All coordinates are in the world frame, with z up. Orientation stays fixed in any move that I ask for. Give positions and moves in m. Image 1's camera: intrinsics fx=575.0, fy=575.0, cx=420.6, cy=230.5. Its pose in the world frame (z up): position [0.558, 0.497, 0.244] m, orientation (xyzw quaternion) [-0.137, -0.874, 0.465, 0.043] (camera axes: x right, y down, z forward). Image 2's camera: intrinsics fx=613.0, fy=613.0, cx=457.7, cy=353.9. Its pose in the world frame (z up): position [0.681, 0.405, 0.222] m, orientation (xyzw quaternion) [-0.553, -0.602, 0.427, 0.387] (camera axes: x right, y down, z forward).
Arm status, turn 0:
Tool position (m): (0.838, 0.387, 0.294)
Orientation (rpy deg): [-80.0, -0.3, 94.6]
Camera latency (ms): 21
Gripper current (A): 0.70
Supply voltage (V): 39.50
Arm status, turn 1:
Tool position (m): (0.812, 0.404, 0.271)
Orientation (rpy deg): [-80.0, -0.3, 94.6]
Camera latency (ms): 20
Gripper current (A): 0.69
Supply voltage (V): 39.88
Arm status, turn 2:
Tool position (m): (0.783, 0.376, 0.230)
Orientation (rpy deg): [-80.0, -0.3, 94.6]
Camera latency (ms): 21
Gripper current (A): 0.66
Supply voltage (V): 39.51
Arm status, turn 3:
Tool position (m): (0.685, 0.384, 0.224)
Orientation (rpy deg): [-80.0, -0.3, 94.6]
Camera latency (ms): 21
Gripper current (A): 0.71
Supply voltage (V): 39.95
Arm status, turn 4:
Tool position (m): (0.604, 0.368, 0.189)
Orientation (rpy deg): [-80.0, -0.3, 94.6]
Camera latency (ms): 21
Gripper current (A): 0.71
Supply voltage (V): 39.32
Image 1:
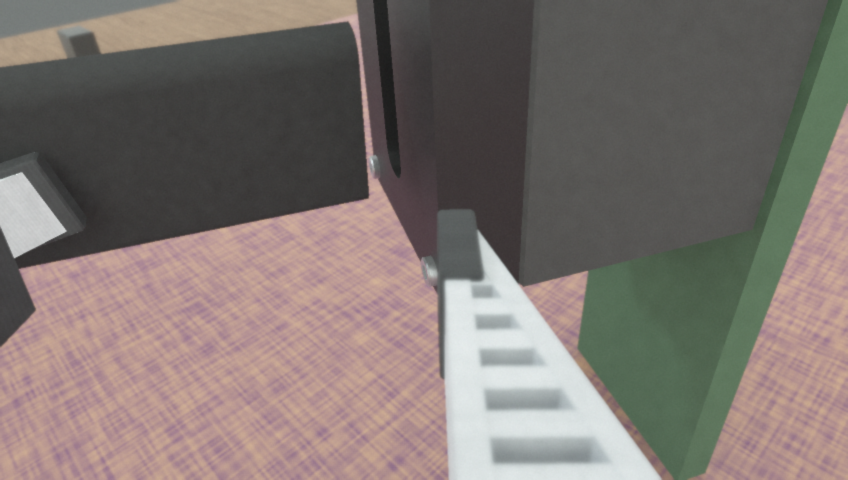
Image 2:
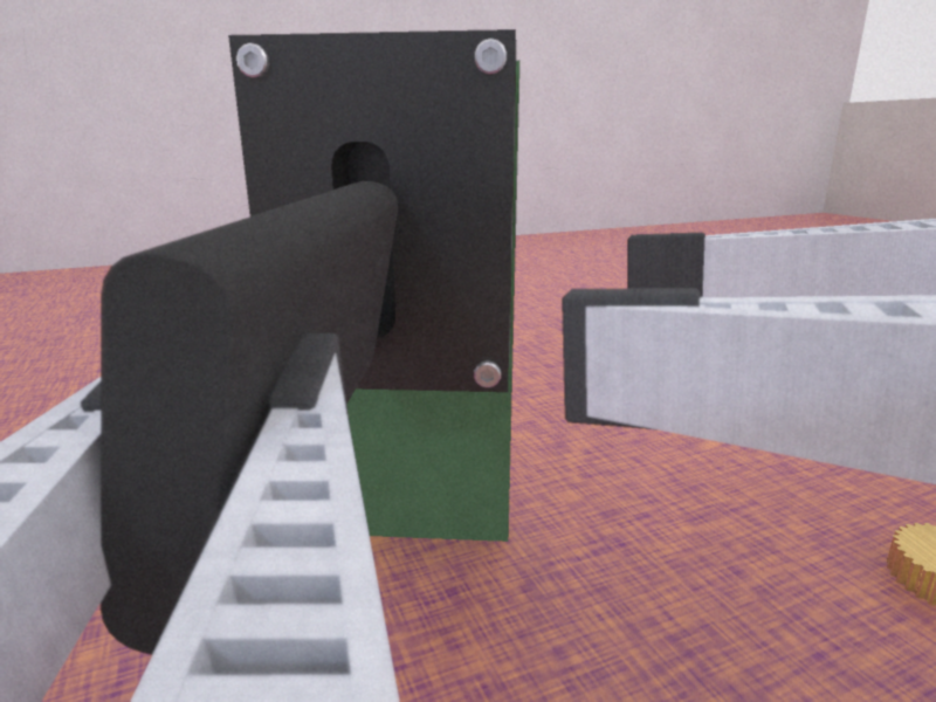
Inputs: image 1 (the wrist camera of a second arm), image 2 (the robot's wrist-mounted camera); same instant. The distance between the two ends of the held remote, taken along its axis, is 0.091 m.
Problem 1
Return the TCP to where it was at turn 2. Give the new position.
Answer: (0.783, 0.376, 0.230)
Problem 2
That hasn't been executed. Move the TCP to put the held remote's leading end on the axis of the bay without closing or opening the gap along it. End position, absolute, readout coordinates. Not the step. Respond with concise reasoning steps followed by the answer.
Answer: Now at (0.604, 0.368, 0.189)
Move by (0.000, 0.000, 0.007)
x: 0.604 + 0.000 = 0.604
y: 0.368 + 0.000 = 0.368
z: 0.189 + 0.007 = 0.196
=> (0.604, 0.368, 0.196)
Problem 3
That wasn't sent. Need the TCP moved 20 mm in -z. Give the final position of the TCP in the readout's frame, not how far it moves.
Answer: (0.604, 0.368, 0.169)
